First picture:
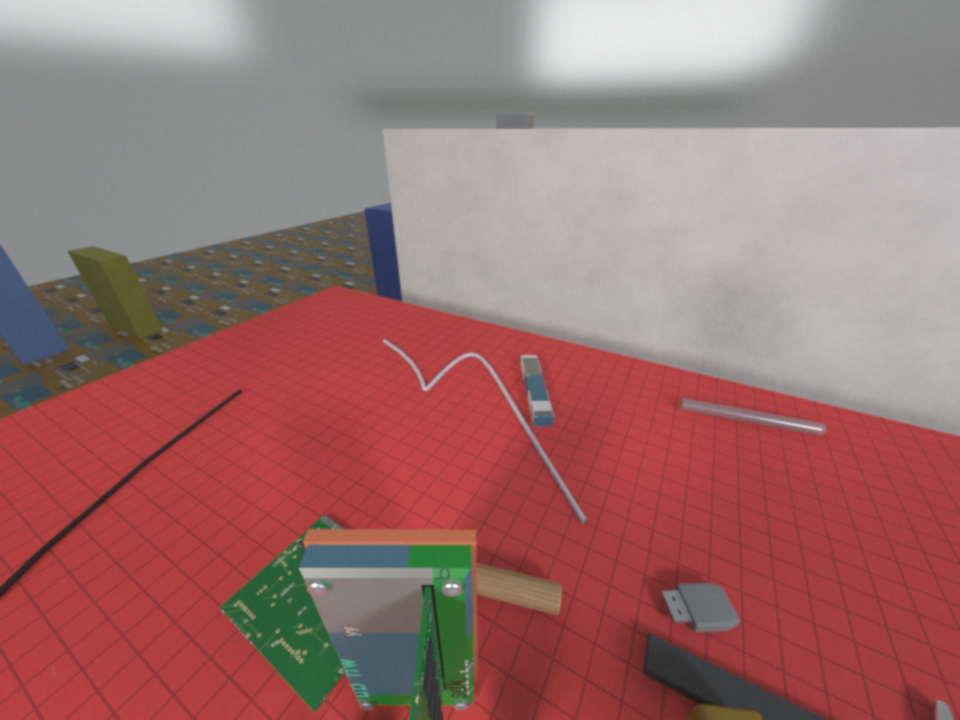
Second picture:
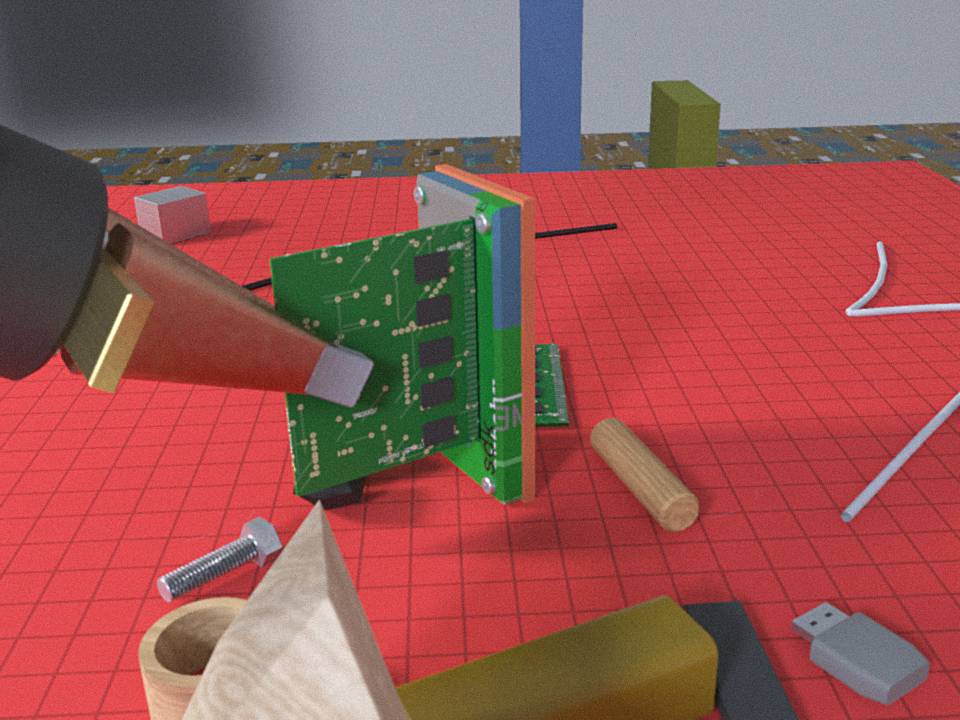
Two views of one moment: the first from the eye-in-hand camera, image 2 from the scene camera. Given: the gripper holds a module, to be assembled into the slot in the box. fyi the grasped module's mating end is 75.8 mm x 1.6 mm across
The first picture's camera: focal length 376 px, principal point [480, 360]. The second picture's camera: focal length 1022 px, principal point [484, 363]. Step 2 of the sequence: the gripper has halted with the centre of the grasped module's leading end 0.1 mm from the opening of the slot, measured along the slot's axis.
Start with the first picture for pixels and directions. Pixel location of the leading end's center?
[435, 645]
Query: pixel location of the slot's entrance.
[435, 645]
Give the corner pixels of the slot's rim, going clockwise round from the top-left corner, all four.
[421, 584], [433, 584], [446, 689], [437, 689]
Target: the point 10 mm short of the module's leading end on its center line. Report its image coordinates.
[432, 681]
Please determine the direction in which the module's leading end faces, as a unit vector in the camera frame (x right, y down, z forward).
[0.00, -0.52, 0.85]
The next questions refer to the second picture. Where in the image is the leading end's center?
[475, 334]
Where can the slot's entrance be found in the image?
[475, 334]
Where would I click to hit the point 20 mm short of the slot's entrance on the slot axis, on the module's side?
[420, 349]
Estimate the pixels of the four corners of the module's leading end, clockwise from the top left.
[471, 223], [473, 224], [479, 435], [476, 433]
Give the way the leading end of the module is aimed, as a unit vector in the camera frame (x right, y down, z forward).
[0.85, -0.24, 0.47]
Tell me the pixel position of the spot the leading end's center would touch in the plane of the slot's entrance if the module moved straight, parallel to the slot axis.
[475, 334]
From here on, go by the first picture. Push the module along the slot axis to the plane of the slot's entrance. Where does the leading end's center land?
[435, 644]
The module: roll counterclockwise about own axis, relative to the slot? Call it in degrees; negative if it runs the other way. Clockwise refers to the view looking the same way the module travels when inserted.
0
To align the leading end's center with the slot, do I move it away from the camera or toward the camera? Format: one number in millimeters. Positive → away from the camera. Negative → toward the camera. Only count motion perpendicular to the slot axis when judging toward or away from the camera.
0
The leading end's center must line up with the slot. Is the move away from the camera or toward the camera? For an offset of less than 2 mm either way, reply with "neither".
neither
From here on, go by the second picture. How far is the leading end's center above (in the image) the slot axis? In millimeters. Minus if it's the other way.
0
